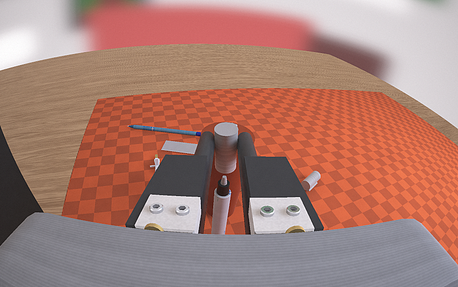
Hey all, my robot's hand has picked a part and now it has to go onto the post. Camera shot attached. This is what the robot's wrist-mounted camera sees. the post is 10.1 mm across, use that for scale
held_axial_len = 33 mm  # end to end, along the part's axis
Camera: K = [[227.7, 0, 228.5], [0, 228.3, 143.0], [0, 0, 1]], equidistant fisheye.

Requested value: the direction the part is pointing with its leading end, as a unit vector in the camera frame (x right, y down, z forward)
[-0.02, 0.78, 0.62]
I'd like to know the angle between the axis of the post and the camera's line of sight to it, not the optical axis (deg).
47°
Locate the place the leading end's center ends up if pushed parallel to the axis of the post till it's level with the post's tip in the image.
(224, 175)
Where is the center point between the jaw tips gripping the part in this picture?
(226, 142)
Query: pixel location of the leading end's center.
(225, 166)
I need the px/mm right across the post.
1.4
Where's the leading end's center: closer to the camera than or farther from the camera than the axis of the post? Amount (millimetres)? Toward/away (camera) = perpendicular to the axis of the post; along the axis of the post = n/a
Farther, 1.5 mm
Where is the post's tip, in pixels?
(224, 176)
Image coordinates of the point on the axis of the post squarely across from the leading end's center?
(225, 167)
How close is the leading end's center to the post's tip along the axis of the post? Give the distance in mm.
8.8 mm
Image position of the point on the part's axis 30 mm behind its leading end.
(226, 132)
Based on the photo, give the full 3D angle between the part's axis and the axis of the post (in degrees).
6°
